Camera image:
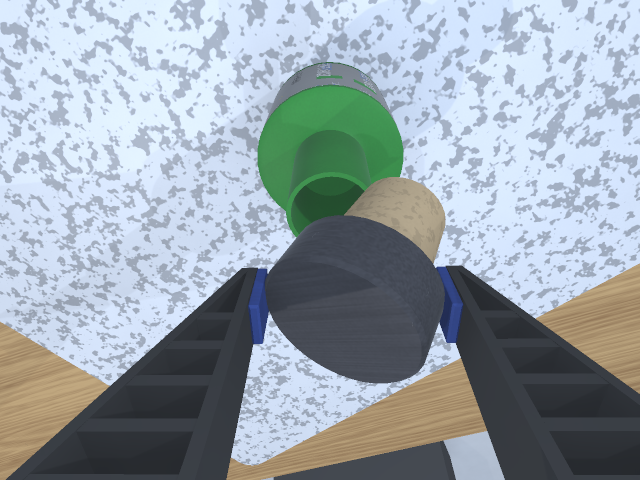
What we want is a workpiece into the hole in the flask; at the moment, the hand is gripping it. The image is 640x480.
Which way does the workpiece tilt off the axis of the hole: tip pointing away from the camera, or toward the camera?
Toward
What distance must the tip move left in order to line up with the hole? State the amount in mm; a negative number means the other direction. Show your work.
Tip at x=401, y=215, hole at x=331, y=214
Gap along the axis ≈ 22.2 mm
Pushed straight in, it lands at x=391, y=183
Its miss has a component of 64.1 px right
Scale that way ≈ 2.91 px/mm
Offset = 64.1 / 2.91 = 22.0 mm
Answer: 22.0
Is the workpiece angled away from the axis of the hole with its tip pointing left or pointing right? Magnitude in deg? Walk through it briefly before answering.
Tip at x=401, y=215
30 mm back along its center line: x=363, y=282
If it were straight, that would be at x=420, y=276
The difference has a component of 57.0 px left
At about 4.2 px/mm, that's 57.0 / 4.2 = 13.6 mm
Its back end leans asin(13.6 / 30) = 27° that way, so its tip points right
Answer: Right, 27 degrees
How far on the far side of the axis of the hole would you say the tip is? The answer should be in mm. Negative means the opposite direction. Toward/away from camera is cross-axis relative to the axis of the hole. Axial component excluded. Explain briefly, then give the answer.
Tip at x=401, y=215, hole at x=331, y=214
Gap along the axis ≈ 22.2 mm
Pushed straight in, it lands at x=391, y=183
Its miss has a component of 20.2 px toward the camera
Scale that way ≈ 2.58 px/mm
Offset = 20.2 / 2.58 = 7.8 mm
Answer: -7.8
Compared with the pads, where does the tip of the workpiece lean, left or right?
Right
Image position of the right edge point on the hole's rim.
x=371, y=207
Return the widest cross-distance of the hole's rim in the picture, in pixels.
81 px
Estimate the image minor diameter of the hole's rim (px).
71 px
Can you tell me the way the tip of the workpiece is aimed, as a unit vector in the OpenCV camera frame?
[0.44, -0.60, 0.67]
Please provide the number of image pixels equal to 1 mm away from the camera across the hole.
2.5
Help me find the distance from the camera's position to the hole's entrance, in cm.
15.1 cm
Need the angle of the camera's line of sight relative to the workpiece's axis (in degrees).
39 degrees
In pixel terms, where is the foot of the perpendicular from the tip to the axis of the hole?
x=332, y=248
